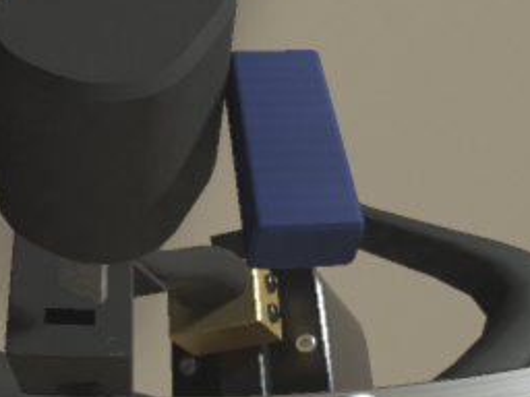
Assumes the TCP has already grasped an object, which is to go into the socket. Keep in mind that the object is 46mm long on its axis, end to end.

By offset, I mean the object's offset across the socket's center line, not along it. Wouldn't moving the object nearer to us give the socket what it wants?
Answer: No
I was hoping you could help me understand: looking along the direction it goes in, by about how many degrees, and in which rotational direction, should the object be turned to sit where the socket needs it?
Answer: 28° counterclockwise
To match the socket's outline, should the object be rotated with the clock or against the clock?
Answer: against
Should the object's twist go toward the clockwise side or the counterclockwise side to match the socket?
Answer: counterclockwise
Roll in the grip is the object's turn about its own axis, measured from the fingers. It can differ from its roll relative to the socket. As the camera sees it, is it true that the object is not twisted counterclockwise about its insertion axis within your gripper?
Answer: Yes
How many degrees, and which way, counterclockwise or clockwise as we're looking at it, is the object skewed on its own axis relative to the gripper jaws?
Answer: 28 degrees clockwise
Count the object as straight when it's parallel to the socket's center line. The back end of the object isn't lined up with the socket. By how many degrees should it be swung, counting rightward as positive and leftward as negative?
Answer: -3°
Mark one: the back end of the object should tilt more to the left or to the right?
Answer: left
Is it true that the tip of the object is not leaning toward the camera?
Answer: No
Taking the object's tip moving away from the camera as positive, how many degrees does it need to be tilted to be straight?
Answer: 12°
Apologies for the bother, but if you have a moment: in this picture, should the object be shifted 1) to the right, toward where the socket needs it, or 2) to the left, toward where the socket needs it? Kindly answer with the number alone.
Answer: 2
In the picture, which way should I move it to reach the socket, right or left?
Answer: left
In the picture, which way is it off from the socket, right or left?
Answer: right
